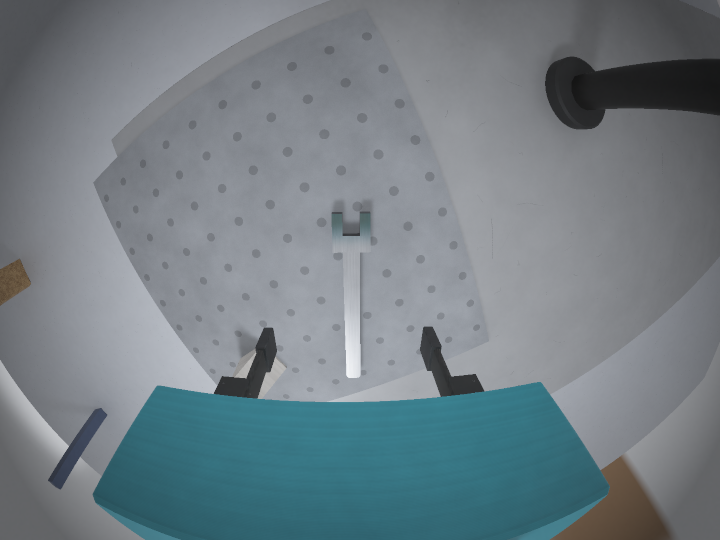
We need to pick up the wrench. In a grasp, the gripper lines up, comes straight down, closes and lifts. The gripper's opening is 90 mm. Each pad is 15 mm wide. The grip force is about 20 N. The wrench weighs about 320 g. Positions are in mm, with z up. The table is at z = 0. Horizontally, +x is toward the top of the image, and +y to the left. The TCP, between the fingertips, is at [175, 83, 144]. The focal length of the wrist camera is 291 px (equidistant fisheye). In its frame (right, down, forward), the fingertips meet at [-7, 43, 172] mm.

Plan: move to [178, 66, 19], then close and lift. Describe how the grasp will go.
The fingers miss it, and close on air.

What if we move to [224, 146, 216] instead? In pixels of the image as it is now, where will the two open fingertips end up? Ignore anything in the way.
[91, 328] and [288, 347]

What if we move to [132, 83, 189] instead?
[274, 440] and [427, 438]

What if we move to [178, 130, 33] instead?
[253, 268] and [345, 268]

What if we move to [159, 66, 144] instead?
[304, 360] and [443, 356]
